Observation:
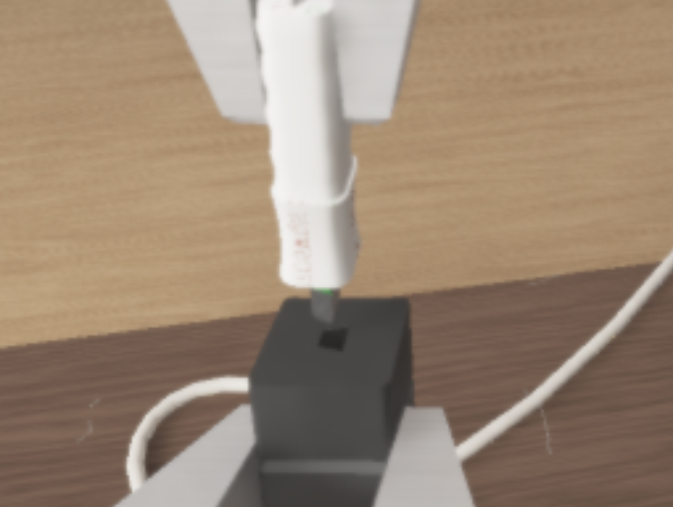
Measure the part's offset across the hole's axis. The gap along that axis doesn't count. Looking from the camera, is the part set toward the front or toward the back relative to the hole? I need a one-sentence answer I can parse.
It is set toward the back.
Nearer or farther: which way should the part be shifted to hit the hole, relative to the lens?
Nearer
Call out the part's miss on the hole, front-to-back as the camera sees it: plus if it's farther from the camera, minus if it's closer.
+1.9 mm
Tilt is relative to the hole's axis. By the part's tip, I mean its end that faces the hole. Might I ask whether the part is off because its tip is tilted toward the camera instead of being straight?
No
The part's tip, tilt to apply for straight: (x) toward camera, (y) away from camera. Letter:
x
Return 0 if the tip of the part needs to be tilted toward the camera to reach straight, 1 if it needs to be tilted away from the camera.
0
